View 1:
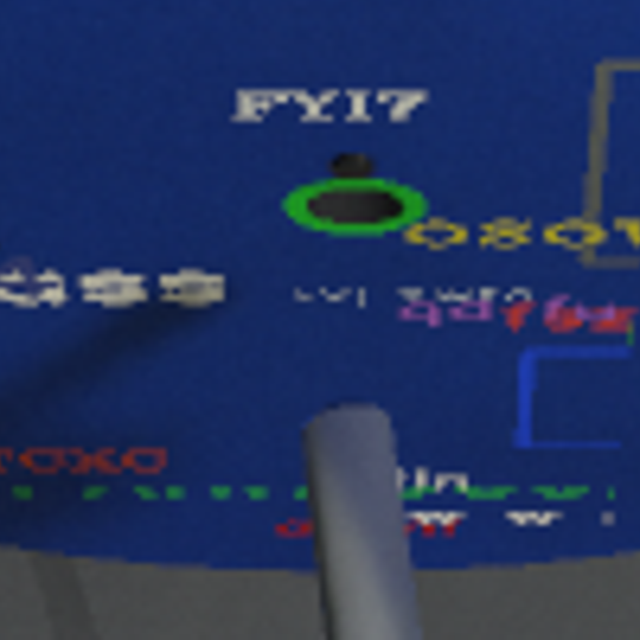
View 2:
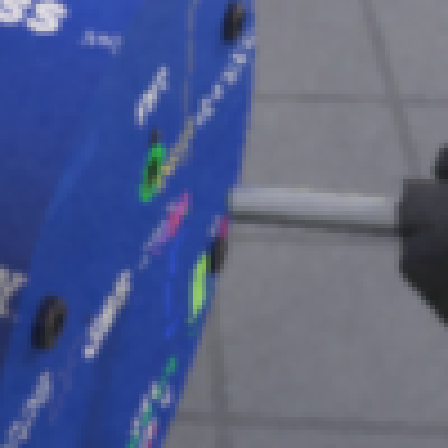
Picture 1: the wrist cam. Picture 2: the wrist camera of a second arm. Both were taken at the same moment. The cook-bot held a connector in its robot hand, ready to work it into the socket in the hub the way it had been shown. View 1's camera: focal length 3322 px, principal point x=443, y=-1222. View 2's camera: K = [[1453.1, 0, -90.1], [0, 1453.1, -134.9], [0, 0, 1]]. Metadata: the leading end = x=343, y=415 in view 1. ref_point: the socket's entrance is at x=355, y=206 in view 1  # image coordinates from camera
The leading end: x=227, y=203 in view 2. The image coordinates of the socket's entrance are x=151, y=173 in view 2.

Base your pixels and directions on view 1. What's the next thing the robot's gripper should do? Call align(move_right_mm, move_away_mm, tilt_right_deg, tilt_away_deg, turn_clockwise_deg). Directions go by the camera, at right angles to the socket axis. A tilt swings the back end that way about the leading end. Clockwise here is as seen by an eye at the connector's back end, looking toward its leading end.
align(0.4, -0.5, -9, 8, 0)
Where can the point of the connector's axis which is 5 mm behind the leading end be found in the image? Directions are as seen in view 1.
x=359, y=531
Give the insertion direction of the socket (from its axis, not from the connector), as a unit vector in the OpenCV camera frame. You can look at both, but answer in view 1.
[0.00, -0.72, 0.69]
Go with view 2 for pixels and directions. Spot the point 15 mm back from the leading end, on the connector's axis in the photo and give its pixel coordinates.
x=373, y=216
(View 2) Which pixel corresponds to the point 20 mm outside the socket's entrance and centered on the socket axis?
x=333, y=230
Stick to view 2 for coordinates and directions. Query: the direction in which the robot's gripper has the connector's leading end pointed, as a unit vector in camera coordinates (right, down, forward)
[-0.92, 0.00, 0.39]
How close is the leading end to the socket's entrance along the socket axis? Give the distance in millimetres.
8.8 mm
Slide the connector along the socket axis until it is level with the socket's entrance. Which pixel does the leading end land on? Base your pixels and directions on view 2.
x=150, y=178
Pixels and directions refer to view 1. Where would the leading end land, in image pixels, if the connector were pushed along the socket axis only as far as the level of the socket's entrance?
x=347, y=209
